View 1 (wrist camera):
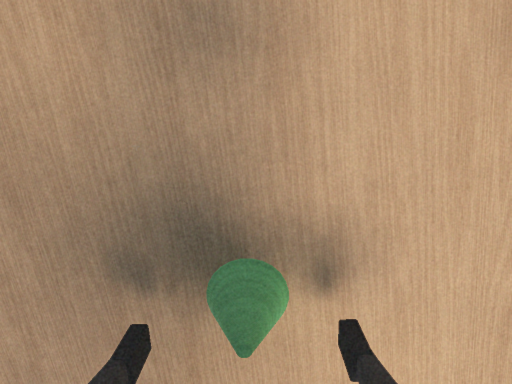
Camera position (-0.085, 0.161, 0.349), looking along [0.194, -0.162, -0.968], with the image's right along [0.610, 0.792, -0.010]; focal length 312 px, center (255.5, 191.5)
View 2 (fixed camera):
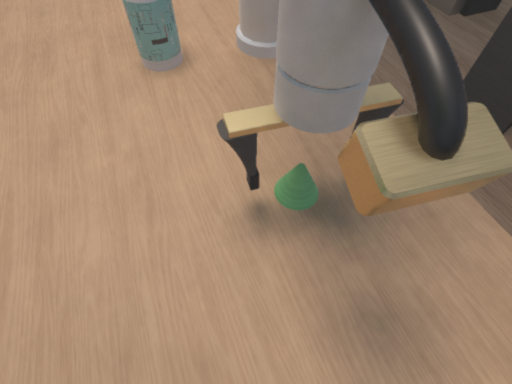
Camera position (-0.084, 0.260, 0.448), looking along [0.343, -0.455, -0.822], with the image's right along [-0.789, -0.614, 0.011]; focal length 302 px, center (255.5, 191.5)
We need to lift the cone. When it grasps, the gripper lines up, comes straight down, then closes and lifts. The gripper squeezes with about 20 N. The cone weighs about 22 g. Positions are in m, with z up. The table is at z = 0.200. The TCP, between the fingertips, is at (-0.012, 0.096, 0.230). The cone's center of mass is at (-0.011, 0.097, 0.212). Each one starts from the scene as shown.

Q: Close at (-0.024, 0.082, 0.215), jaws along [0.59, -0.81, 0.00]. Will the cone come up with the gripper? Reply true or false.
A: false

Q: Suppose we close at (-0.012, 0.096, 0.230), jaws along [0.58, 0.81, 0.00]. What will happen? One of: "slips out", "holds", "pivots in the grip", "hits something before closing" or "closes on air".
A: holds

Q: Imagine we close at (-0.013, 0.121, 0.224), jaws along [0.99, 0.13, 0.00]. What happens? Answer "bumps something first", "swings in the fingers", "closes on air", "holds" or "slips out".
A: closes on air
